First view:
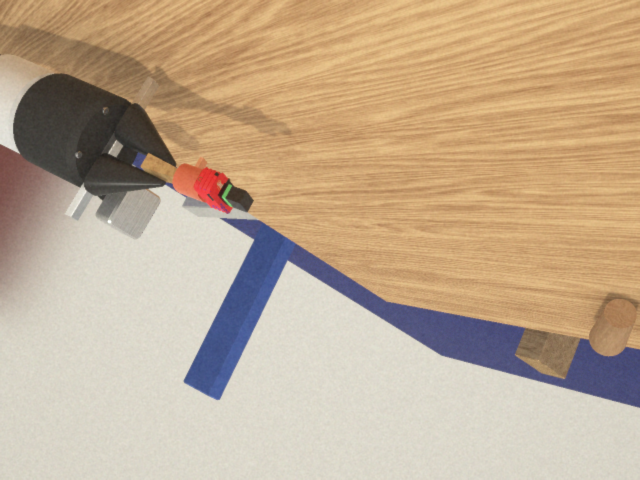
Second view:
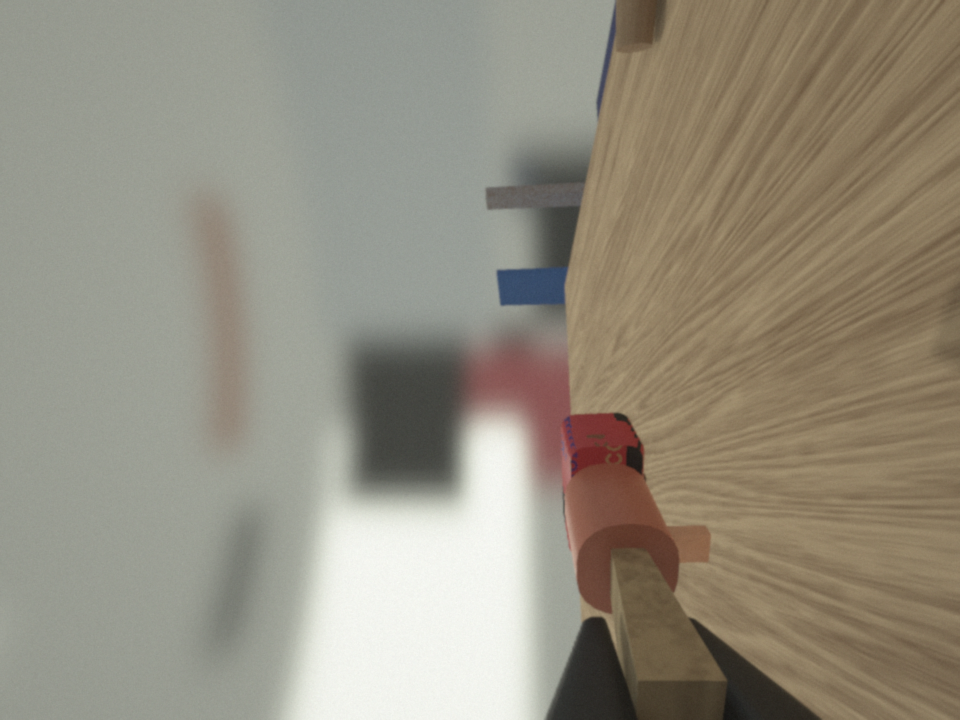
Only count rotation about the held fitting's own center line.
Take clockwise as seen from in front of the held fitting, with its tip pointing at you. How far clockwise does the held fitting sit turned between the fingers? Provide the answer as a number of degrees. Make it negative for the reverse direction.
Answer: +4
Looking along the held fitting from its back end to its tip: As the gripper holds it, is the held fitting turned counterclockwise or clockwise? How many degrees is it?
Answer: counterclockwise, 4°
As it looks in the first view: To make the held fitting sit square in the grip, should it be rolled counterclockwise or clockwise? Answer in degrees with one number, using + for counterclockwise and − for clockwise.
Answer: +4
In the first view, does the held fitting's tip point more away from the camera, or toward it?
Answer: toward
